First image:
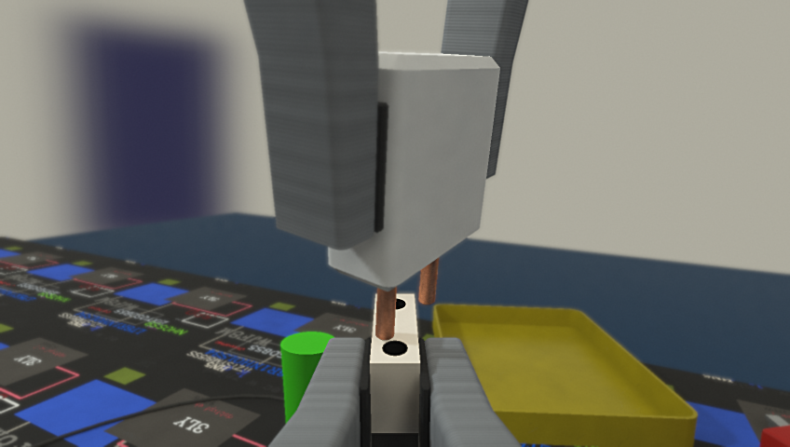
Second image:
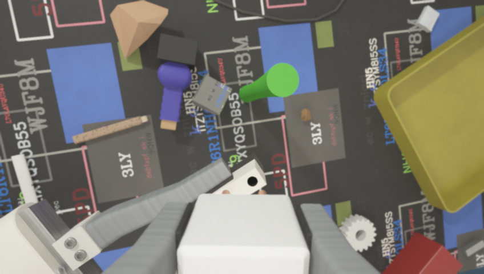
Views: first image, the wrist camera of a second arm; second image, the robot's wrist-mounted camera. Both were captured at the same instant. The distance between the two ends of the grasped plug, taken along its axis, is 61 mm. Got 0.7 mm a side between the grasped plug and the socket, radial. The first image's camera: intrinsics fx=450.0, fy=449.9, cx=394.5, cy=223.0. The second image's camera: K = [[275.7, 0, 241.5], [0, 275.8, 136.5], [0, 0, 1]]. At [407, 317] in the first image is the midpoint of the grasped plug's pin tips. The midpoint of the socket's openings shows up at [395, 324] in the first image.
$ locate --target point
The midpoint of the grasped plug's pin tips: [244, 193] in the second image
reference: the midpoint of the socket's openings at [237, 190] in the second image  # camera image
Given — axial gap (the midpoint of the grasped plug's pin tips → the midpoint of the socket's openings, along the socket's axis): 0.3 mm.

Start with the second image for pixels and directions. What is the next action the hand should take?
Tilt the grasped plug's back end 3° closer to the camera, pivoting on its tip. Roll it 34° counterclockwise, as seen from its back end. Shift the grasped plug 3.7 mm left and 0.9 mm closer to the camera. Then slide it straight in.
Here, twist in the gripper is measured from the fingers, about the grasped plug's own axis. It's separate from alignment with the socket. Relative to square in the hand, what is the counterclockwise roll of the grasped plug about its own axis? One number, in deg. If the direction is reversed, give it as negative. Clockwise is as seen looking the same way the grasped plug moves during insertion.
0
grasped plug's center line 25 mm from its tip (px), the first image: [413, 223]
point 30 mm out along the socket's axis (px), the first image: [395, 205]
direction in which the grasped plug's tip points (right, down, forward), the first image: [-0.05, 0.93, 0.37]
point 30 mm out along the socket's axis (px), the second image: [234, 216]
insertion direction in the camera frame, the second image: [0.02, -0.16, 0.99]
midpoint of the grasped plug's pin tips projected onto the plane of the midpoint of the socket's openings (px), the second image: [244, 193]
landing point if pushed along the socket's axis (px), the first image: [407, 318]
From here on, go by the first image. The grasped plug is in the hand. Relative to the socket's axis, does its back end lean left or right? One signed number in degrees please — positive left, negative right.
-3
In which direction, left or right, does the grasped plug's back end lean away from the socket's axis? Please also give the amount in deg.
3° right
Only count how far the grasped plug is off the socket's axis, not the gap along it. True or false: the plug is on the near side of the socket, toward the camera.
False
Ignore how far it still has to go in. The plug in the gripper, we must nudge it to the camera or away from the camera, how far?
To the camera, 2.4 mm.
